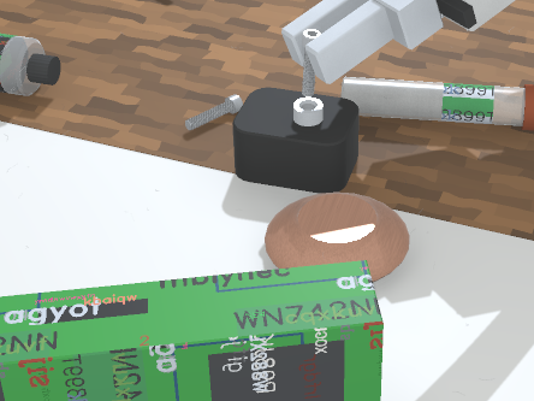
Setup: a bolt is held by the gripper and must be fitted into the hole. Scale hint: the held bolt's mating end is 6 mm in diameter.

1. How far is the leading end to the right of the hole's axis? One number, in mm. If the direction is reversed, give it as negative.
0
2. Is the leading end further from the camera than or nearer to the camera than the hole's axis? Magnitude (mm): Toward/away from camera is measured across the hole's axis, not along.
0 mm
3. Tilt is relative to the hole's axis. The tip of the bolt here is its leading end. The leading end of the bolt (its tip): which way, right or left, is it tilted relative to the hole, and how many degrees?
Left, 4°
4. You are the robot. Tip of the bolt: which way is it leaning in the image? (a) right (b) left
b
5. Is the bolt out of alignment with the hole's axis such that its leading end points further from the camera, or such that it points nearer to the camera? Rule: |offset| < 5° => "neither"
neither
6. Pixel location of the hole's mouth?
(308, 105)
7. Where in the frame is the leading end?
(307, 93)
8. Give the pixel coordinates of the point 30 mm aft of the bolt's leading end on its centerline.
(311, 40)
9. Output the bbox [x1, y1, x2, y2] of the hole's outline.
[301, 101, 315, 108]
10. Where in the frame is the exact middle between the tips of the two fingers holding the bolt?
(303, 57)
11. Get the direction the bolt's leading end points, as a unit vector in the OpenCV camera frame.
[-0.10, 0.81, 0.58]
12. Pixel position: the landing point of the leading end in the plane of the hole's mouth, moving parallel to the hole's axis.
(308, 105)
